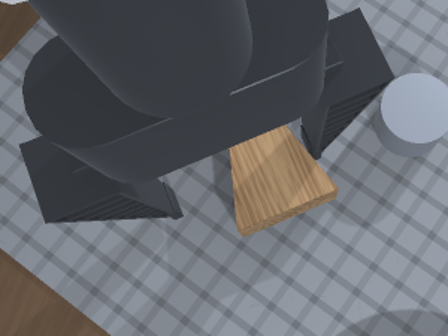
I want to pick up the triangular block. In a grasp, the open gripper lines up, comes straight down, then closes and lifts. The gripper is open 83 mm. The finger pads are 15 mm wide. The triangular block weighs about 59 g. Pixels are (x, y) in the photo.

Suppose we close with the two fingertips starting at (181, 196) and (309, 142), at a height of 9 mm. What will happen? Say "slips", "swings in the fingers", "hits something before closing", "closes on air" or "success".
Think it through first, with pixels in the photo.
Way in: clear.
The fingers overlap it by 22 mm from their tips.
Width at the pads: 44 mm
Once gripped, the pads press on it about 15° from head-on.
Weight: about 59 g
Center of mass: (266, 160), 2 mm horizontally from the middle of where it's gripped
The pads can hold that.
Answer: success
